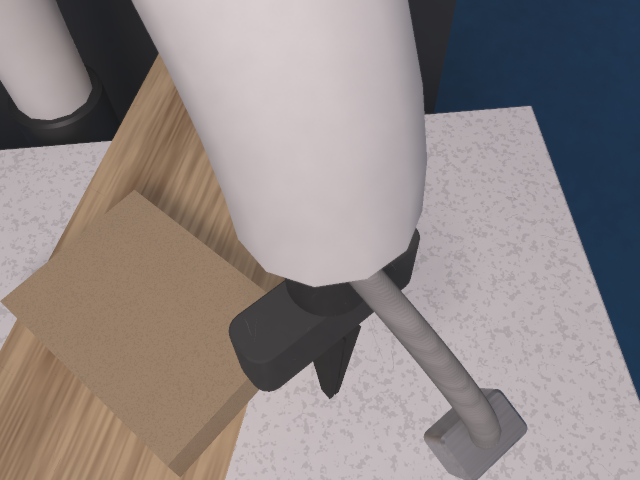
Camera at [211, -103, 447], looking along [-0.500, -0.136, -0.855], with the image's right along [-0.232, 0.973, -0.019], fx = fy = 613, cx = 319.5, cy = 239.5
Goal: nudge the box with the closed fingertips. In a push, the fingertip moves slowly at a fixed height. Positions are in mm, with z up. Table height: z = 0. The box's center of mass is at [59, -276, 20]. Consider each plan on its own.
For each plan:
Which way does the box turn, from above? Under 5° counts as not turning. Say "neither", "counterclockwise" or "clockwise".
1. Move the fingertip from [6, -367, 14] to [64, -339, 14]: counterclockwise
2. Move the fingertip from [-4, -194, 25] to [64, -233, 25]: clockwise
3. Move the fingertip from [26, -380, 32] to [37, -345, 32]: neither
